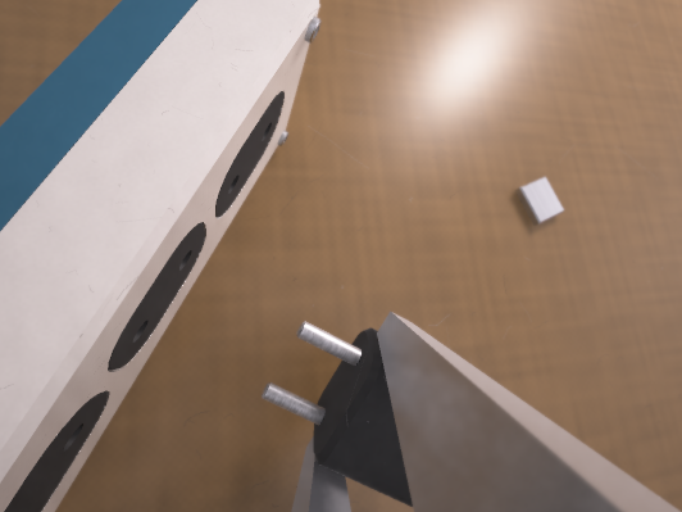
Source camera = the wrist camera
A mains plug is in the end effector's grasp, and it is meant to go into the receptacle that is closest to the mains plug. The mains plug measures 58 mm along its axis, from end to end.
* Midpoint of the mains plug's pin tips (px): (281, 359)
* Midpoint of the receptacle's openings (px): (163, 294)
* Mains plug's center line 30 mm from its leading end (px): (383, 409)
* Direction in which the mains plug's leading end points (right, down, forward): [-0.87, -0.47, -0.12]
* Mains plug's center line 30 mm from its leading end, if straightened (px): (383, 409)
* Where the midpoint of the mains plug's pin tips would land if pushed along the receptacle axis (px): (162, 300)
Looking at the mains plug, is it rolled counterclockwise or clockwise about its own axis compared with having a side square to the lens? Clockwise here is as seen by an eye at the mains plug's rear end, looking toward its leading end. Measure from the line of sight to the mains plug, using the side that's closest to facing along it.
Counterclockwise
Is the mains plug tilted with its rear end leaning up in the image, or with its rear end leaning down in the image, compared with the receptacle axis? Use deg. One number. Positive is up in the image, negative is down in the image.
0.0
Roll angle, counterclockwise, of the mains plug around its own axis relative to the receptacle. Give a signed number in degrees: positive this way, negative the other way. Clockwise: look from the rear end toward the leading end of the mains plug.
29.1
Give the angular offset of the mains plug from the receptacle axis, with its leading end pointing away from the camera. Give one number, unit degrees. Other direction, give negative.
0.0
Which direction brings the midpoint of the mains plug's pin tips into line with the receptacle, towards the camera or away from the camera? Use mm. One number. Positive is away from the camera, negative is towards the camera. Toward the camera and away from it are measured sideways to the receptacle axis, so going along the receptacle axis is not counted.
-1.8
